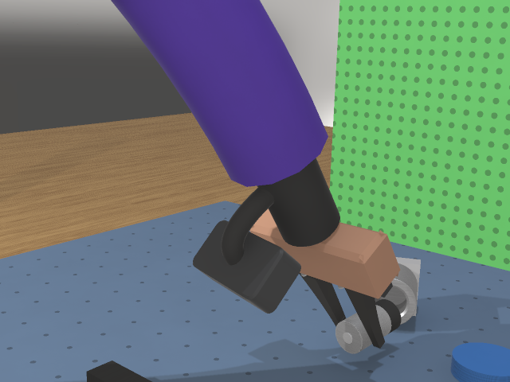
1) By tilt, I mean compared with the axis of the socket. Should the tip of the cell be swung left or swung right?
It should be swung left.

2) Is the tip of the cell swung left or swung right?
It's swung right.

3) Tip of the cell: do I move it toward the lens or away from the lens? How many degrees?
Away from the lens, 8.8°

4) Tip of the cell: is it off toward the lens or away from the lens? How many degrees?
Toward the lens, 8.8°

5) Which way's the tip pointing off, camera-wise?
Toward the camera.
